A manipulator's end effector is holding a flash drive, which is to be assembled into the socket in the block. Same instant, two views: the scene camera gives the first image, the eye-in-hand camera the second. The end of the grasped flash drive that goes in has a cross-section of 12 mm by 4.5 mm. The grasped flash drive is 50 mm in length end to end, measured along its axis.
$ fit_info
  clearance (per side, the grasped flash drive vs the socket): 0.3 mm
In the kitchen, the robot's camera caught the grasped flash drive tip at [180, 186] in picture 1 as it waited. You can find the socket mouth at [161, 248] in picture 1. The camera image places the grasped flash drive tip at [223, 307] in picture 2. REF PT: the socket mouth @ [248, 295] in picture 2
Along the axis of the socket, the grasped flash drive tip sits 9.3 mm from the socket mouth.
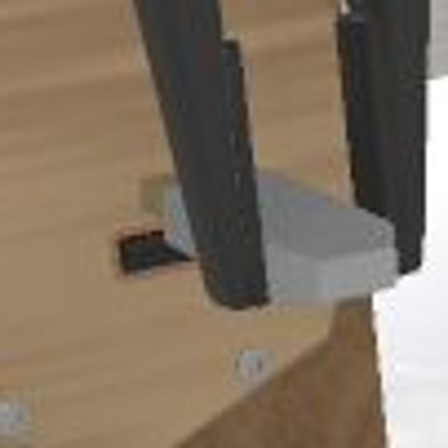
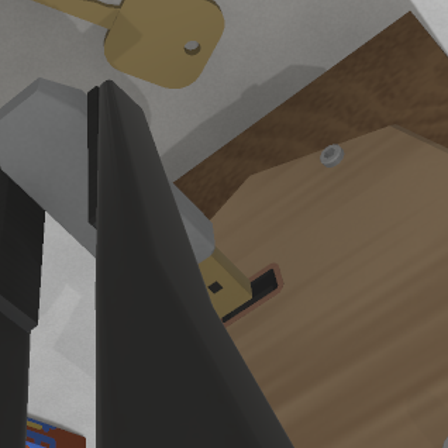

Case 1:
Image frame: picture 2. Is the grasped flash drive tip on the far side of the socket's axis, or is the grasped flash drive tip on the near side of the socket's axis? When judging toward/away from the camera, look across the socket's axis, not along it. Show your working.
Picture 2: tip at [223, 307], socket at [248, 295]
Picture 1: tip at [180, 186], socket at [161, 248]
Let g be the gap along the axis, d the offset away from picture 2's camera, and s the offset downward in picture 2
s ≈ 4.4 mm
In picture 2 it looks 1.8 mm out along the axis: 0.78 g + 0.62 d - 0.01 s = 1.8
In picture 1 it looks -8.6 mm across the axis (down is positive): 0.59 d - 0.81 s = -8.6
Solving: g = 9.1 mm, d = -8.5 mm
=> Near side

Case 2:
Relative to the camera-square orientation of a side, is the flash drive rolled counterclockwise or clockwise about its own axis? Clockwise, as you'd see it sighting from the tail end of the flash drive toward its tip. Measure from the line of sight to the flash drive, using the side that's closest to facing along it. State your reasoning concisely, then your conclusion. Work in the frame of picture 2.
Across its tip, its midline runs from [195, 325] to [252, 289]
Square to the camera, that would run from [198, 335] to [247, 280]
So it's rolled about 25° clockwise
=> Clockwise

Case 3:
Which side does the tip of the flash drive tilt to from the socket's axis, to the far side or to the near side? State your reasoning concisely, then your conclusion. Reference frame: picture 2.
If it were straight, the flash drive would be seen about 52° from end-on
It's seen about 57° from end-on
Its tail end leans 57 - 52 = 5° to the far side, so its tip points to the near side
=> Near side

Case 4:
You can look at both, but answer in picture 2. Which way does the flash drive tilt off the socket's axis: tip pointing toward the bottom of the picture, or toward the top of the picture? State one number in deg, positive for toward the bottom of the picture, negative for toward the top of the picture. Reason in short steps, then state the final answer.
Tip at [223, 307]
50 mm back along its center line: [16, 104]
If it were straight, that would be at [11, 121]
The difference has a component of 16.2 px toward the top of the picture
At about 6.81 px/mm, that's 16.2 / 6.81 = 2.4 mm
Its tail end leans asin(2.4 / 50) = 3° that way, so its tip points toward the bottom of the picture
=> 3

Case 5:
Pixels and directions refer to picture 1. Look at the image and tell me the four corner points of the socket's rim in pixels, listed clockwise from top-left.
[116, 238], [200, 221], [205, 257], [121, 275]

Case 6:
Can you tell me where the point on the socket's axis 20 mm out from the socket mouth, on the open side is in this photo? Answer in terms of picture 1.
[222, 269]

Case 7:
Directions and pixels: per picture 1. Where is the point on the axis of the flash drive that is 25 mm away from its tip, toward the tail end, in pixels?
[262, 227]

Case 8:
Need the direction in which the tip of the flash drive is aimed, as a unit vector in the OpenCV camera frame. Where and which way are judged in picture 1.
[-0.38, -0.21, 0.90]

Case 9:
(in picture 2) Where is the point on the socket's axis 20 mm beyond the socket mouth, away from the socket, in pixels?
[177, 232]

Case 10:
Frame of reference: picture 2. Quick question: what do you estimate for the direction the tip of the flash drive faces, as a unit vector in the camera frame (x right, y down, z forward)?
[0.66, 0.70, 0.27]

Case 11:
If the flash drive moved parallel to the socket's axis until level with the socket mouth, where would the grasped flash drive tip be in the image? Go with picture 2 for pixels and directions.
[257, 337]

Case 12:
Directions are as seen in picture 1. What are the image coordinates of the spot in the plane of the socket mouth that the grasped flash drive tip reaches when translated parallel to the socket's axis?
[153, 178]
